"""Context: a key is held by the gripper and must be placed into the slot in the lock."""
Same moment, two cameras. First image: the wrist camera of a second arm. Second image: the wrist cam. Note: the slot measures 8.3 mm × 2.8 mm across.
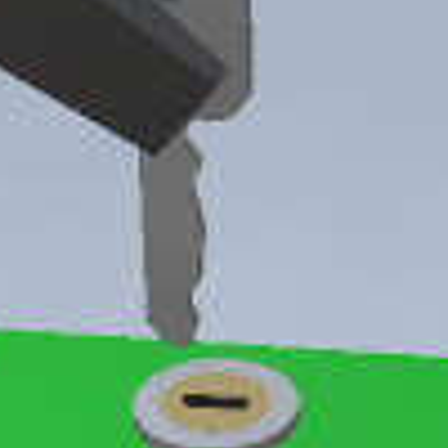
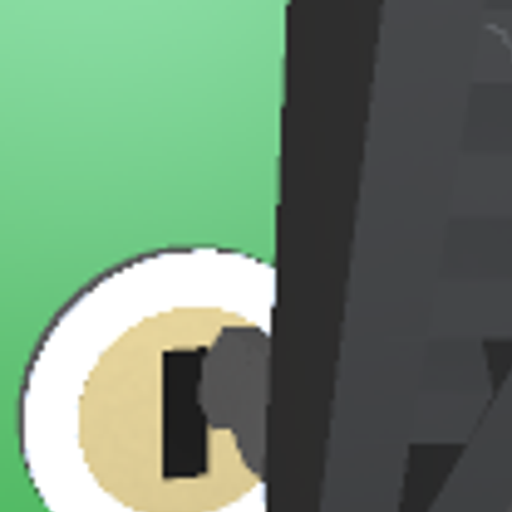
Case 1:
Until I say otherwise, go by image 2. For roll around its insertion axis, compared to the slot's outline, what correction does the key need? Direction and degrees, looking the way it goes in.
Counterclockwise 6°

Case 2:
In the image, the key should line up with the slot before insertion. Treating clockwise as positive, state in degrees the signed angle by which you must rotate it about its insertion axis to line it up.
-6°

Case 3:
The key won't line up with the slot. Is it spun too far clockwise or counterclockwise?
It's spun 6° too far clockwise.

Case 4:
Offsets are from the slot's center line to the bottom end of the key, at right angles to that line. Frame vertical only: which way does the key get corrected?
Toward the bottom

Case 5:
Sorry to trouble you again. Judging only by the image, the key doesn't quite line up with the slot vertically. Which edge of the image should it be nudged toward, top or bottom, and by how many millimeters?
Bottom, 4 mm

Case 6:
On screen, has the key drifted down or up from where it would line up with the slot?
Up
